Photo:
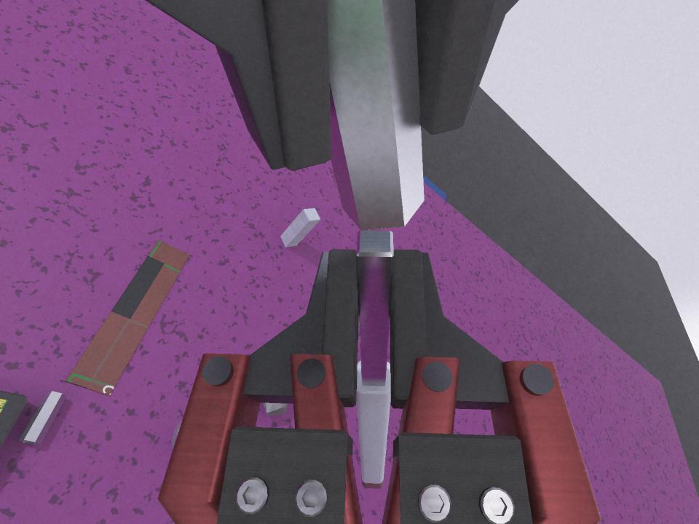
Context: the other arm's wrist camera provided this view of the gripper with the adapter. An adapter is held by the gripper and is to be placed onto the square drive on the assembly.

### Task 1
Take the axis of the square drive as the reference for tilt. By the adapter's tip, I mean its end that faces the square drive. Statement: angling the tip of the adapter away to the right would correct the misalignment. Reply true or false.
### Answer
false
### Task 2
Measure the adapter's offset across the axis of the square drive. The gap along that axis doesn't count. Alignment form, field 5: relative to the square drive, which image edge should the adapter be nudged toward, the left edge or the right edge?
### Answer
Left edge
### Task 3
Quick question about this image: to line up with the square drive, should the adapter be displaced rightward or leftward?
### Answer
It should be displaced leftward.
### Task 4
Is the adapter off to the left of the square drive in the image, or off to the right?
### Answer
It's off to the right.
